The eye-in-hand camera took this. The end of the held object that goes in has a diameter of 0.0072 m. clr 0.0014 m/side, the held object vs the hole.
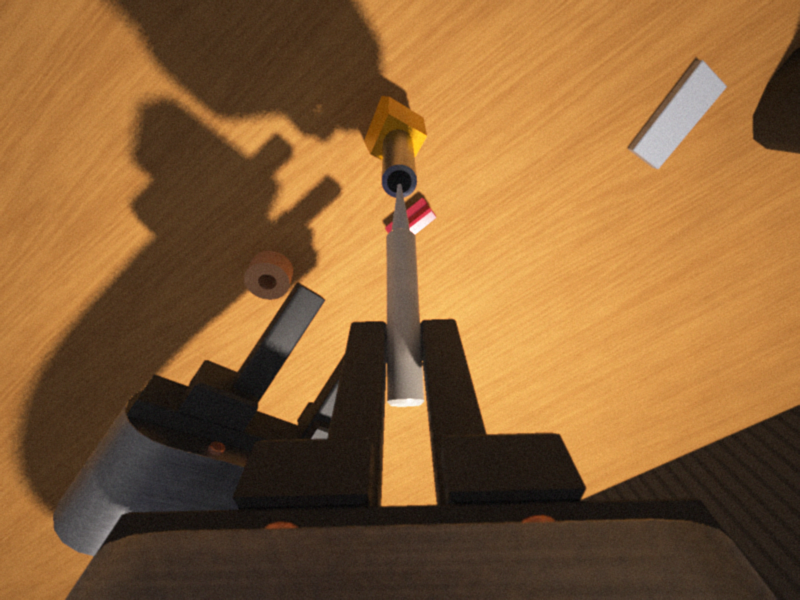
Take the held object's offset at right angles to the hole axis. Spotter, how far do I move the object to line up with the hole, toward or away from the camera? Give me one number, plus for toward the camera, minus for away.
-0.8 mm
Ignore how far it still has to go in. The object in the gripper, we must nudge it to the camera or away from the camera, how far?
Away from the camera, 0.8 mm.
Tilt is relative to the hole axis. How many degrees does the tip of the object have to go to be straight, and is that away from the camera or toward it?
17°, away from the camera
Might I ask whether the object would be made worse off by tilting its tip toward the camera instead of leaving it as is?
Yes
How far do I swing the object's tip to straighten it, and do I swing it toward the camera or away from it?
17°, away from the camera
